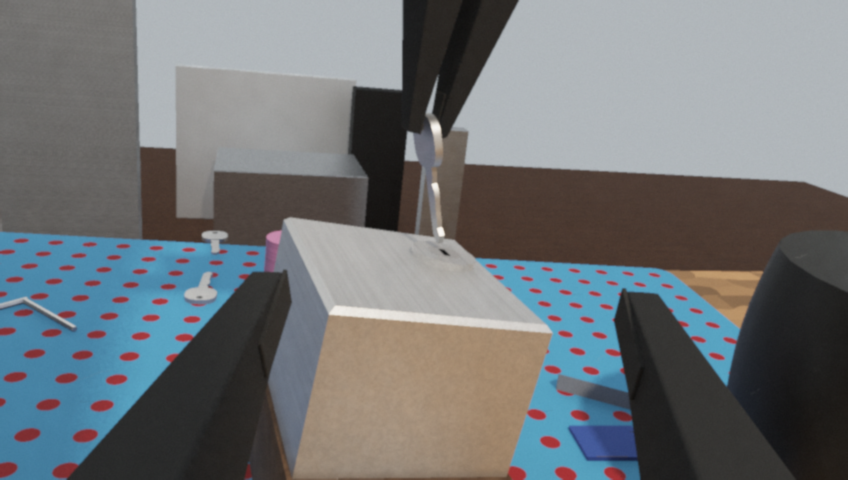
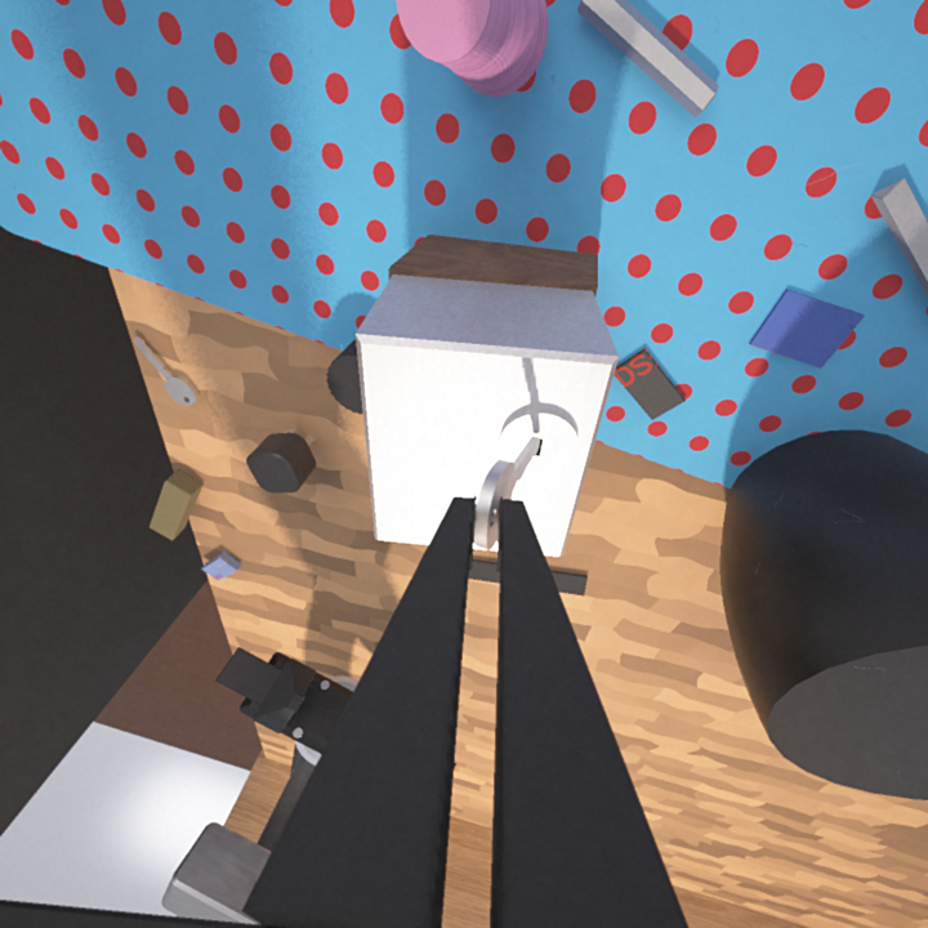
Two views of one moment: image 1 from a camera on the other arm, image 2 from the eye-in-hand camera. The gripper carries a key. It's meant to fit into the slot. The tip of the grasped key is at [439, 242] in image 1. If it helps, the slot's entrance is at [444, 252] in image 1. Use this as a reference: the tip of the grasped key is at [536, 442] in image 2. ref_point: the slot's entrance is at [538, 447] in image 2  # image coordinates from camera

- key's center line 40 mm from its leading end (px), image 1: [426, 129]
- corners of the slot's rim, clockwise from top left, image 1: [438, 248], [444, 249], [450, 256], [444, 255]
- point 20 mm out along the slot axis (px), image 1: [458, 198]
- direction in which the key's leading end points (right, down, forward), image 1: [0.12, 0.97, 0.22]
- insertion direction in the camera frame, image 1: [-0.24, 0.93, 0.27]
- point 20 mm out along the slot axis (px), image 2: [541, 493]
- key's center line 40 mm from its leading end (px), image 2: [489, 512]
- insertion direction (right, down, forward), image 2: [0.07, -0.63, 0.78]
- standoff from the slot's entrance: 2 mm
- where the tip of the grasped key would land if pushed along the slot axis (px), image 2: [536, 437]
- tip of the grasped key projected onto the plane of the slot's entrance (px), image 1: [438, 248]
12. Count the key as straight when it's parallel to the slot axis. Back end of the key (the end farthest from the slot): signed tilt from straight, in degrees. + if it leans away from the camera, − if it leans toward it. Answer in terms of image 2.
-14°
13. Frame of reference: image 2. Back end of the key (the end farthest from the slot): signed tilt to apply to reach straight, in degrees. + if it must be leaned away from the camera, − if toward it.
14°
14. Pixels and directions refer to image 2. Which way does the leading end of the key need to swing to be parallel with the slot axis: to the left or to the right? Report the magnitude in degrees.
left, 16°
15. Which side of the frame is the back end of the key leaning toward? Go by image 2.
Left
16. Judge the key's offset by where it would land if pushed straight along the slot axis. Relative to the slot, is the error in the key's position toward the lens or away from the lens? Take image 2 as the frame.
Toward the lens
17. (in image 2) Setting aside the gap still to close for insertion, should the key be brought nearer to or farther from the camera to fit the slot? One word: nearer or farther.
farther
